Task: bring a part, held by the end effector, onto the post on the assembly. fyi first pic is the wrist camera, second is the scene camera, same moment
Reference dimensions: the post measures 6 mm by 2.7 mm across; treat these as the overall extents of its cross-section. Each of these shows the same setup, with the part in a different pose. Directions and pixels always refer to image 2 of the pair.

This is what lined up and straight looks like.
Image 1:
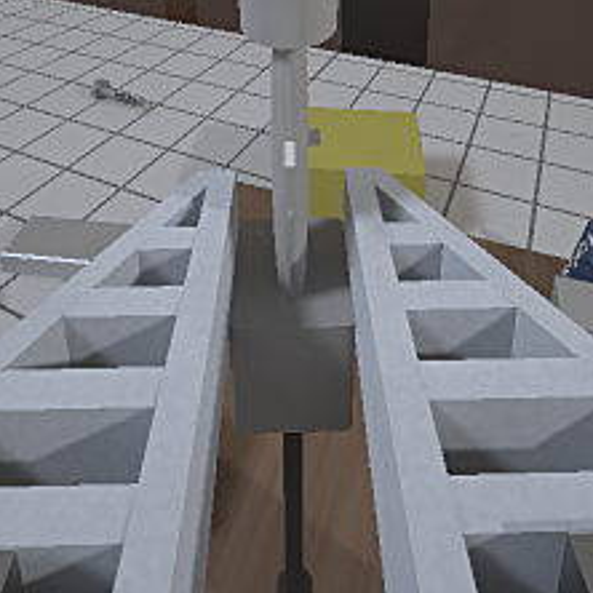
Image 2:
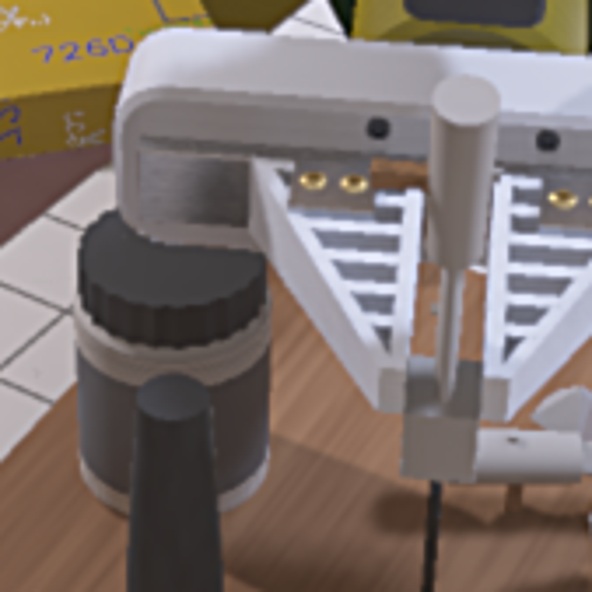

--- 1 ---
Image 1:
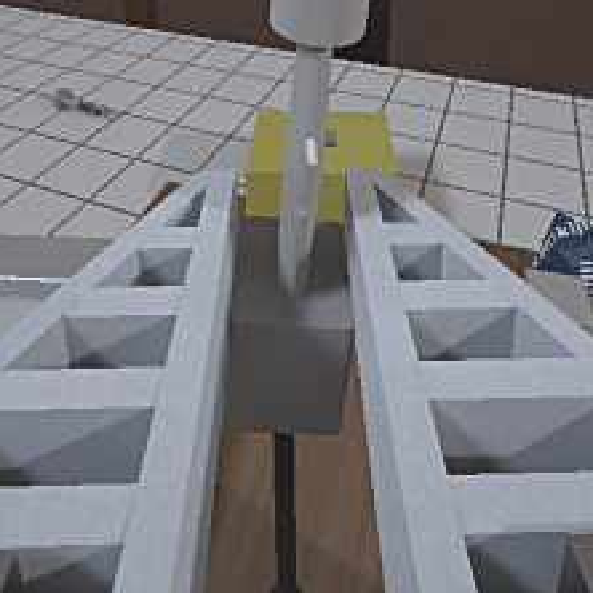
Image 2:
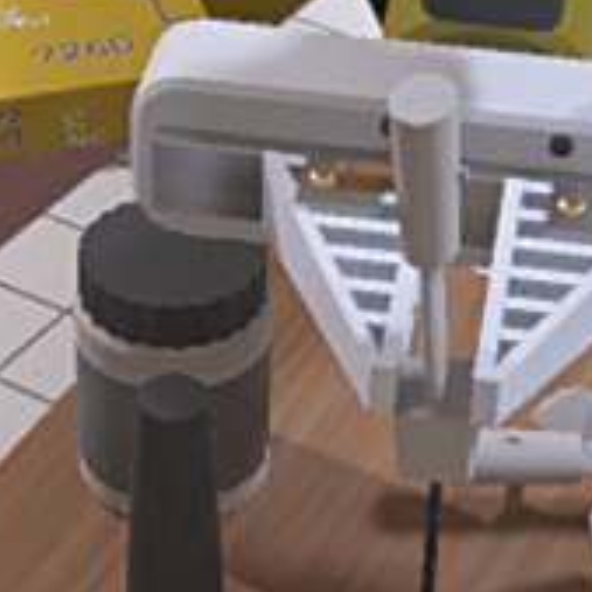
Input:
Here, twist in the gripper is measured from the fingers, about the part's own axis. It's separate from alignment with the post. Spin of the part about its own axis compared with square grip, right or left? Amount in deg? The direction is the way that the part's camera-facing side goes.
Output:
0°
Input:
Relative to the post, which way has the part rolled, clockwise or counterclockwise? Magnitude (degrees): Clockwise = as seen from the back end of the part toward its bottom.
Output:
Clockwise, 4°
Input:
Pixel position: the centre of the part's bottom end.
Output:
(438, 452)

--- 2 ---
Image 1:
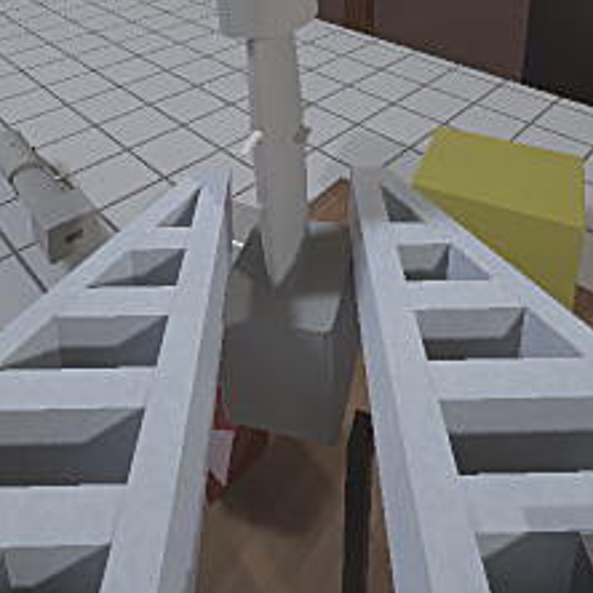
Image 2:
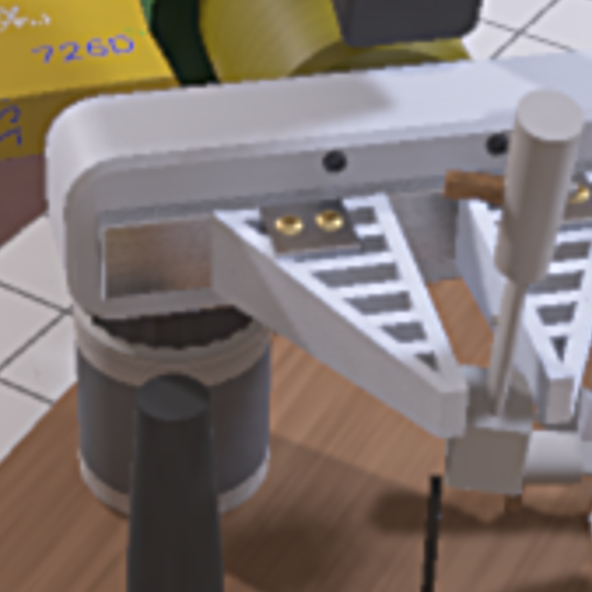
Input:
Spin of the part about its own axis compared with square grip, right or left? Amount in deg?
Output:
Left, 17°
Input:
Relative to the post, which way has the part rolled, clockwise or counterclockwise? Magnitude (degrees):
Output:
Counterclockwise, 1°
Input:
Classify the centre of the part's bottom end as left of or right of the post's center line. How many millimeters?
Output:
Right, 8.5 mm
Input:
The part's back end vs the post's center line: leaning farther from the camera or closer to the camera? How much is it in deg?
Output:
0°
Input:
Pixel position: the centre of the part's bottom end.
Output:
(482, 461)

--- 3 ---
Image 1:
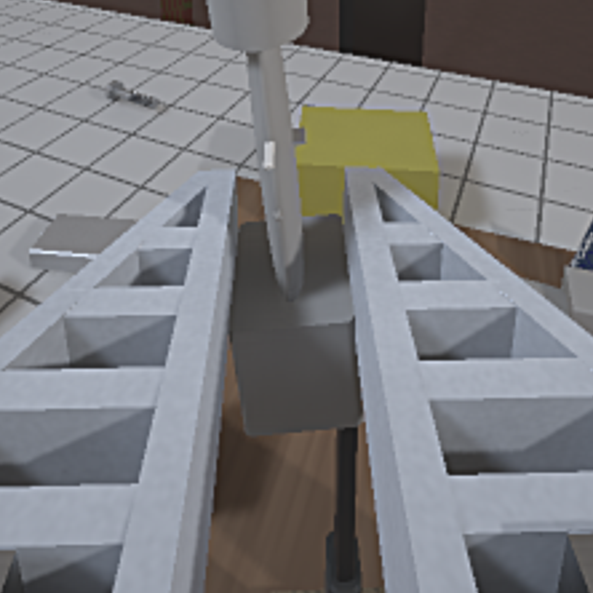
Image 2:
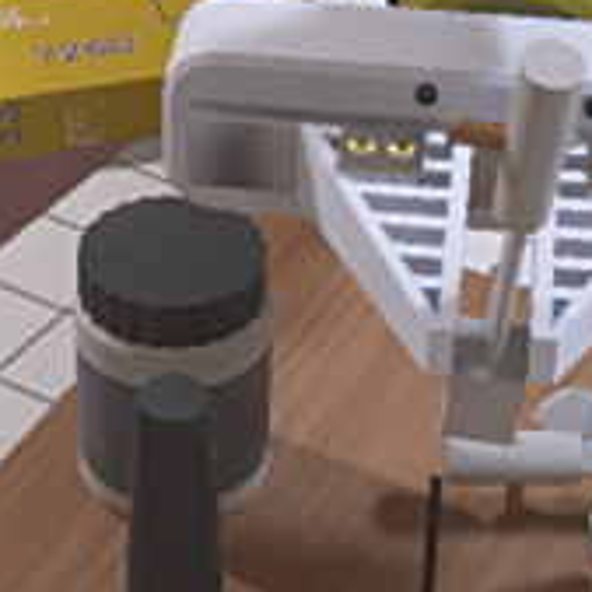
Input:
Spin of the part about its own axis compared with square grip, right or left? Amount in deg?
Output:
0°
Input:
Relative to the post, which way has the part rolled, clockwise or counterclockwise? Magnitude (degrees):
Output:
Clockwise, 1°
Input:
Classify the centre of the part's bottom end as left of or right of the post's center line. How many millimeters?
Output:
Right, 6.9 mm
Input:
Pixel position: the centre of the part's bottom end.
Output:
(478, 413)
